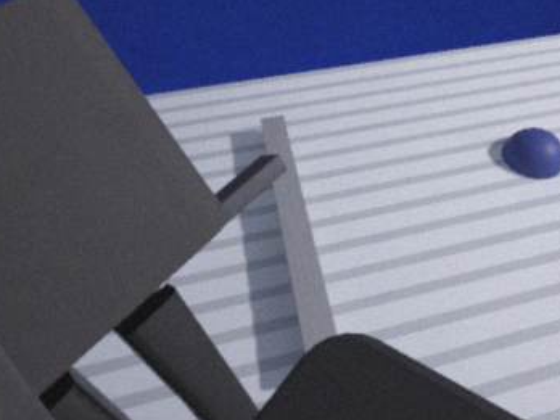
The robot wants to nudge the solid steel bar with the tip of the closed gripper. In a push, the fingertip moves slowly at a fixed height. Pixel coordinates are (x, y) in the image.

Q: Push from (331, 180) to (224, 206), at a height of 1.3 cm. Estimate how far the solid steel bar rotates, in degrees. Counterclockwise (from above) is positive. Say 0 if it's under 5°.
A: 38
